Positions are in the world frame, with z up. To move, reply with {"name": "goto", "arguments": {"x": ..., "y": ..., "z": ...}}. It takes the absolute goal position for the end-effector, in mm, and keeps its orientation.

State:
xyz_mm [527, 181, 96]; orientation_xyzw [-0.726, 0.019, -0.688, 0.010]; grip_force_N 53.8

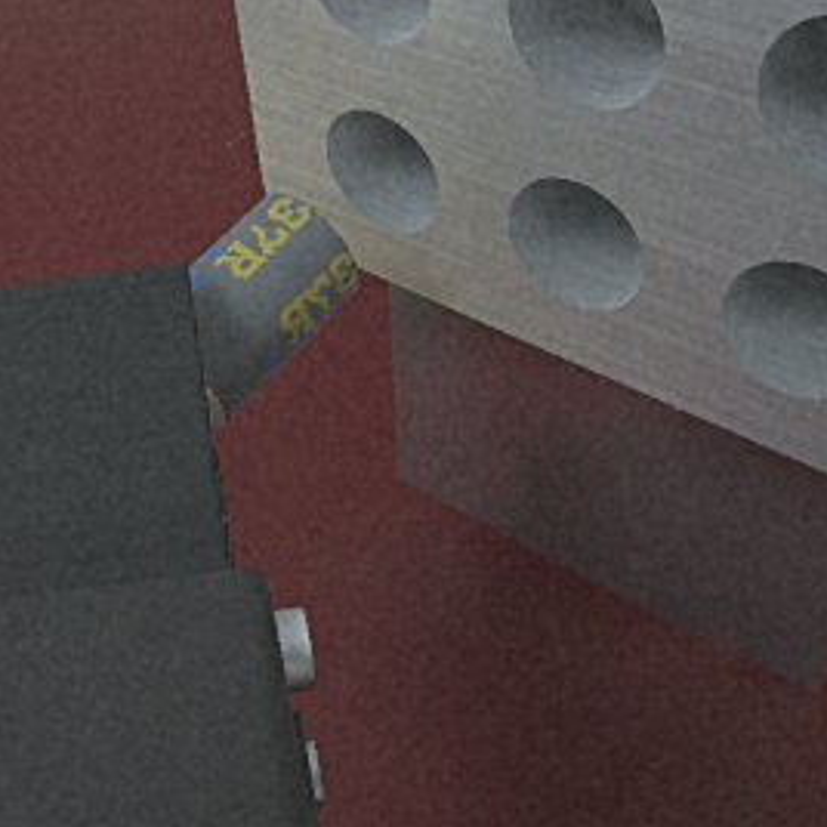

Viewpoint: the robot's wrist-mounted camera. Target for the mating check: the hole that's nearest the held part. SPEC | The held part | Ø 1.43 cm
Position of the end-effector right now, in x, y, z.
[527, 181, 96]
